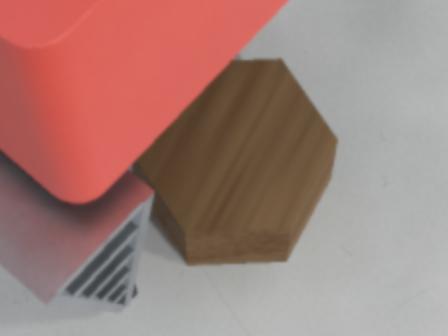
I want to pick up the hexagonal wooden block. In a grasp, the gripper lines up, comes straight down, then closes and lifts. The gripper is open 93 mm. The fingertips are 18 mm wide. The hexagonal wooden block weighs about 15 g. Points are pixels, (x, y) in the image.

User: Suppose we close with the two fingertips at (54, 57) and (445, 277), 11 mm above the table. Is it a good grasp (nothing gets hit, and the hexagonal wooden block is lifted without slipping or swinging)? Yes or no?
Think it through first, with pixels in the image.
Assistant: Way in: clear.
The fingers overlap it by 11 mm from their tips.
Width at the pads: 35 mm
Once gripped, the pads press on it head-on.
Weight: about 15 g
Center of mass: (233, 164), 1 mm horizontally from the middle of where it's gripped
The pads can hold that.
Answer: Yes
